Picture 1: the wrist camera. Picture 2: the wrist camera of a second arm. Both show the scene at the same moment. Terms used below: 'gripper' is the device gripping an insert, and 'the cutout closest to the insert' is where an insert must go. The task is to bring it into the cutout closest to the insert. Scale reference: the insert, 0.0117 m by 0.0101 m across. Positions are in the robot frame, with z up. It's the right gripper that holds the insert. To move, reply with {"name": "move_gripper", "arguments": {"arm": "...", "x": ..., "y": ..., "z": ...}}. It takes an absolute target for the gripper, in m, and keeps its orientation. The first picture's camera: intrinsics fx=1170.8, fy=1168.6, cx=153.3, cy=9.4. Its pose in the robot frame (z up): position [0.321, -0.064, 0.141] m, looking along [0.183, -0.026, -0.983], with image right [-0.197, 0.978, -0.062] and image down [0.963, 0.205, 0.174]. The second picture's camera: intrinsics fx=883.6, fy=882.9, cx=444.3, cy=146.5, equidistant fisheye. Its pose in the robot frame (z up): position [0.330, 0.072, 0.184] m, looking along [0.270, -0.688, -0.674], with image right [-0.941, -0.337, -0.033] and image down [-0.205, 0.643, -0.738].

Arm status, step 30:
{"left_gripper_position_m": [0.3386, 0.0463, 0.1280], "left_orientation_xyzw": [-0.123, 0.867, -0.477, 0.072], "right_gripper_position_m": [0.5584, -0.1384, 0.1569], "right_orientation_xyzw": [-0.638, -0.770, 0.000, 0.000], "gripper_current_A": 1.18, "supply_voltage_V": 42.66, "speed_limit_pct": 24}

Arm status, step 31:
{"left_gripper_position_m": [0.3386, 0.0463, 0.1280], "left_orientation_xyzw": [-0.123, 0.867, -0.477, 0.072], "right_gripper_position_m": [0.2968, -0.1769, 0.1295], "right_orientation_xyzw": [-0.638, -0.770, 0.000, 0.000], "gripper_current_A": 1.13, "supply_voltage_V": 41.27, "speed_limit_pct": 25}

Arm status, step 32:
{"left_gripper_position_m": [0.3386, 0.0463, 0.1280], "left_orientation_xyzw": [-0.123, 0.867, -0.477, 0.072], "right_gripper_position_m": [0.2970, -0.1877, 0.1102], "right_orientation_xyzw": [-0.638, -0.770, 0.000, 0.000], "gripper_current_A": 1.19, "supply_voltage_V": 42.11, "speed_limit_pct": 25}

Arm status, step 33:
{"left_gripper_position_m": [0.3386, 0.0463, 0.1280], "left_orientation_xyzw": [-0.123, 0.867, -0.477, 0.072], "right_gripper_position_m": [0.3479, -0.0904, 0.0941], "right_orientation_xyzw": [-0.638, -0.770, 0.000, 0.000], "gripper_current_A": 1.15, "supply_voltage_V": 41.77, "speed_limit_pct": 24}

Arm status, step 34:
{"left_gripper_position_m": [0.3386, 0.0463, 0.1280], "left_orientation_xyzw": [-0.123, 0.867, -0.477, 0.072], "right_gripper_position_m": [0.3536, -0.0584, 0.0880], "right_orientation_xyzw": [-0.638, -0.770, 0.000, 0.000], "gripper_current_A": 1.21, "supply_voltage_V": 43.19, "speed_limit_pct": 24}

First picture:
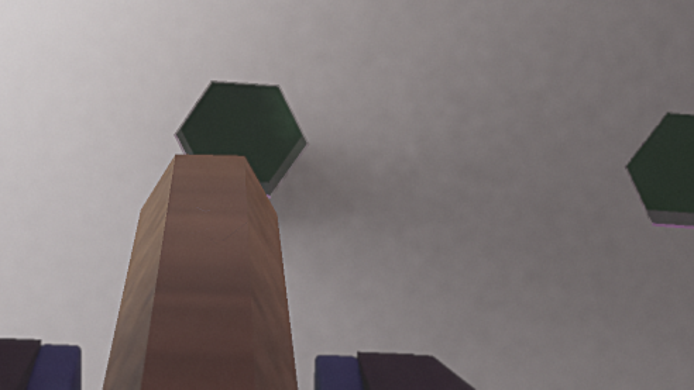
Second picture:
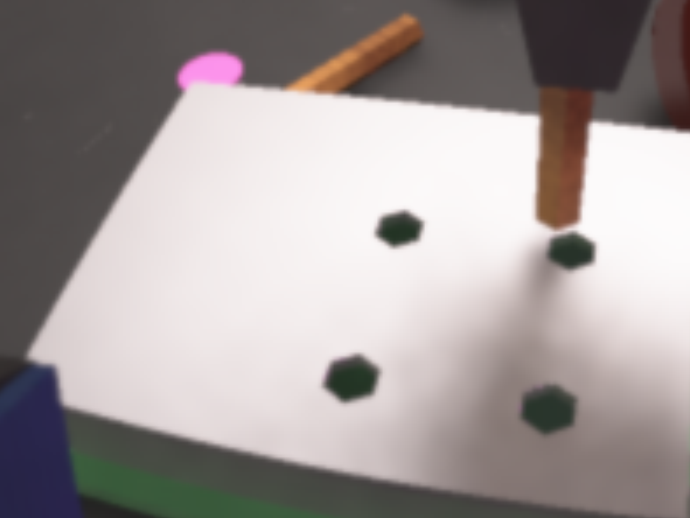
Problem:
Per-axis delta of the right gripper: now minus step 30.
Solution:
[-0.2048, 0.0800, -0.0689]

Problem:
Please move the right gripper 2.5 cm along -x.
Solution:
{"name": "move_gripper", "arguments": {"arm": "right", "x": 0.3286, "y": -0.0584, "z": 0.0880}}

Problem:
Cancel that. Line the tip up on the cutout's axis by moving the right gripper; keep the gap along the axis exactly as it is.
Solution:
{"name": "move_gripper", "arguments": {"arm": "right", "x": 0.3493, "y": -0.0564, "z": 0.0880}}

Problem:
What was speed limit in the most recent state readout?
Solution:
24%
